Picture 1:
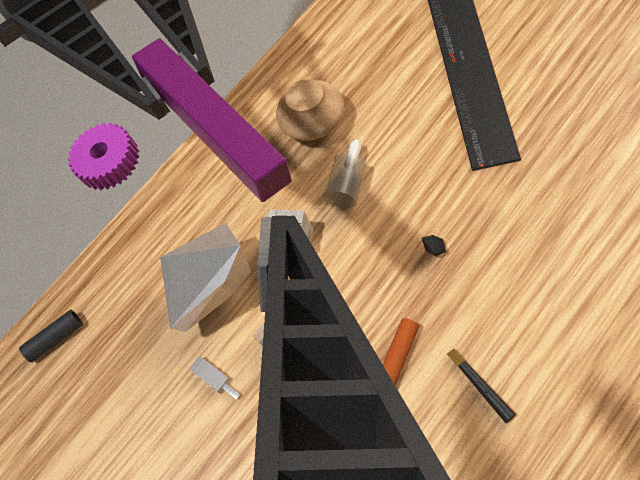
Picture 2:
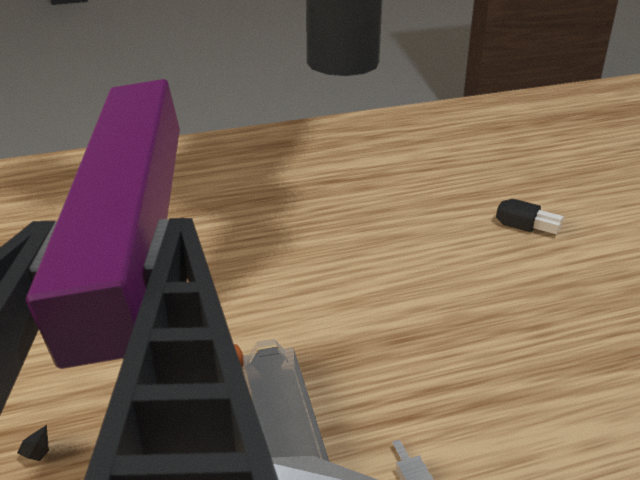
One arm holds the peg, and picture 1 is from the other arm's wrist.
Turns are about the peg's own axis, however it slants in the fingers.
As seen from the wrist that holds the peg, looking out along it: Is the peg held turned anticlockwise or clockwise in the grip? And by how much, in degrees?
Anticlockwise, 7°

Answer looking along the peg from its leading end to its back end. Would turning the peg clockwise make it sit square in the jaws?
No

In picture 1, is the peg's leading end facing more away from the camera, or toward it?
Toward

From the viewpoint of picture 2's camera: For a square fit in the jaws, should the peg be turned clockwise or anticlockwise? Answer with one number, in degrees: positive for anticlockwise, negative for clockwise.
-7
